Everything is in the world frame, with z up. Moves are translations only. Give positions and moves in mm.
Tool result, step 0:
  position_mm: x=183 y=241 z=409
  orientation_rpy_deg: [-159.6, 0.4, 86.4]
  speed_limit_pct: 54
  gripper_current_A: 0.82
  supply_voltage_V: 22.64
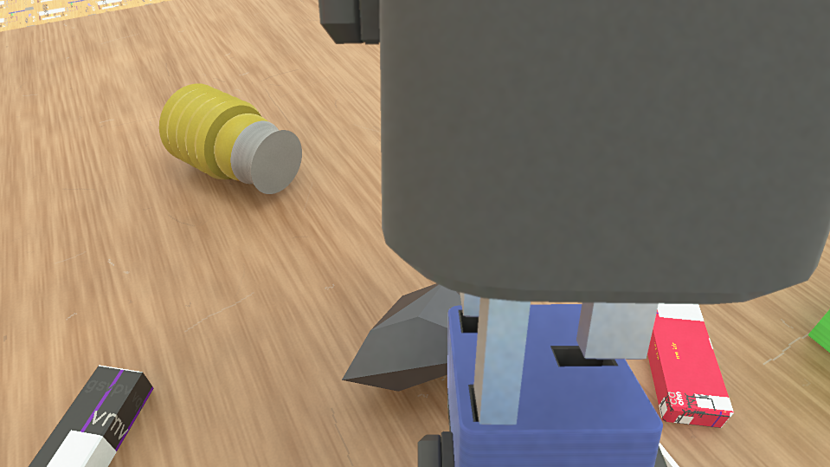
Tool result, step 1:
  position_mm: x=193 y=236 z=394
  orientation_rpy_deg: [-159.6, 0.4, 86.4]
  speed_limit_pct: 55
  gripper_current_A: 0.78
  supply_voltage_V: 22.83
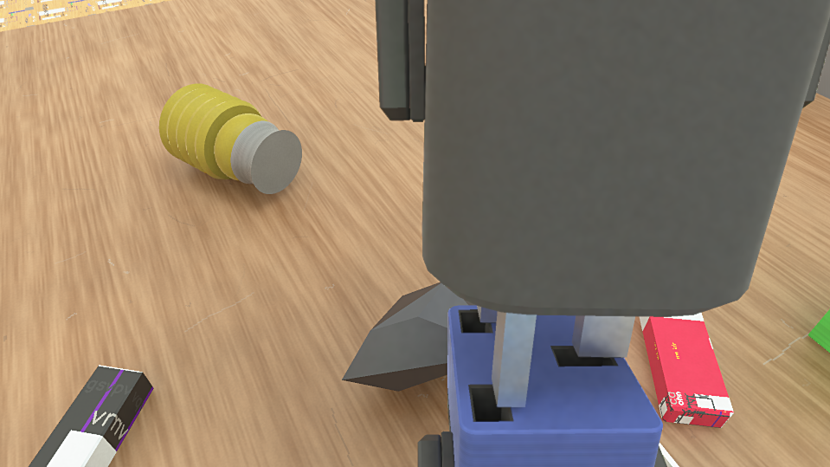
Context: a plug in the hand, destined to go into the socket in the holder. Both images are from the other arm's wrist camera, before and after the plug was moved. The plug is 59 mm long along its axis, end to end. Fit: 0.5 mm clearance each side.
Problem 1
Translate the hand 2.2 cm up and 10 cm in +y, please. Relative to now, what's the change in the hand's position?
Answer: x=0 y=100 z=22
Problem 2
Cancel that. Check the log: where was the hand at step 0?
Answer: x=183 y=241 z=409
